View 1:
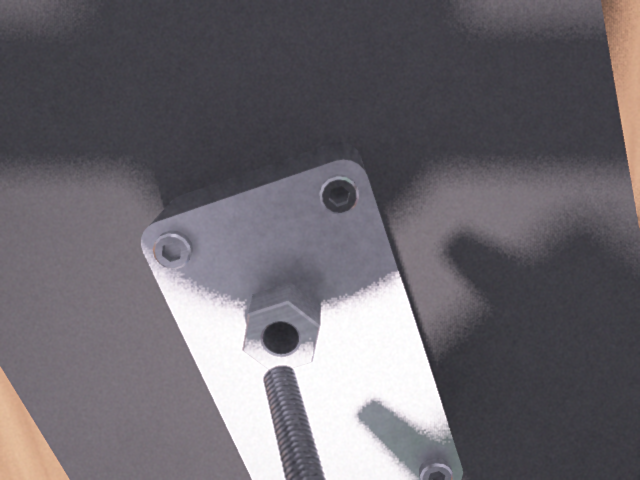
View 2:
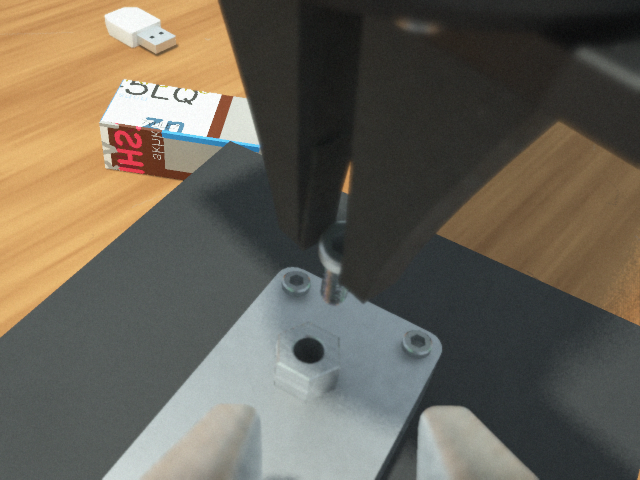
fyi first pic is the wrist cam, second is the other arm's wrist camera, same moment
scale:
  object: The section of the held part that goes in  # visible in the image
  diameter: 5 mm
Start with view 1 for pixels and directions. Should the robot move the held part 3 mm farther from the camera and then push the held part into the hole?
Not yet. Tilt the held part's back end 17 degrees left and 16 degrees closer to the camera, pivoting on its leading end. Then make that move, and push it straight in.
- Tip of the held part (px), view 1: (278, 375)
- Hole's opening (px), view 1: (280, 339)
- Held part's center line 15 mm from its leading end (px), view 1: (302, 469)
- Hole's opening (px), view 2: (309, 349)
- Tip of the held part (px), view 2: (333, 293)
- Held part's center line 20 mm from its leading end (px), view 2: (342, 255)
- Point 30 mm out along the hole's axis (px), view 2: (327, 244)
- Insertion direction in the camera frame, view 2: [-0.12, 0.70, 0.71]
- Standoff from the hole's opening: 16 mm
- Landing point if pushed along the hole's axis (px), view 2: (323, 344)
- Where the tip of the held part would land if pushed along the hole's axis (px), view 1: (285, 323)
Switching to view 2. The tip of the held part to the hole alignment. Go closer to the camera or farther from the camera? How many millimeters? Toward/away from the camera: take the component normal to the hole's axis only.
Closer, 2 mm
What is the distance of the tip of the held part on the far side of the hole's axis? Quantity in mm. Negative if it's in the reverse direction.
2
